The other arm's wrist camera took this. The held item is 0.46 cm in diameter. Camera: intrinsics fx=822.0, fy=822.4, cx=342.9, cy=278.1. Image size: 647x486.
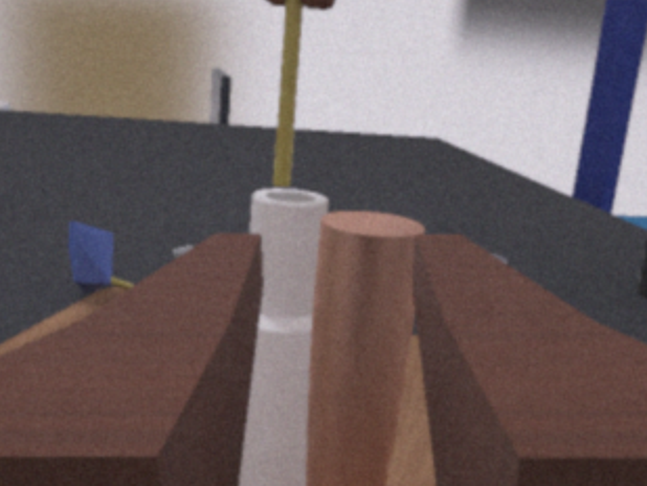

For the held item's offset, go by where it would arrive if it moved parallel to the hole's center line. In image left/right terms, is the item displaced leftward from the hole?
Yes

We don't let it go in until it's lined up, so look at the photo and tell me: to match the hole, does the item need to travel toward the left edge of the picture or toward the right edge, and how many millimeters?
Toward the right edge, 2.7 mm

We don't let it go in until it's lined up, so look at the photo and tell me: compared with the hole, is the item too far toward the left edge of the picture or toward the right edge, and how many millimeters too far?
Toward the left edge, 2.7 mm
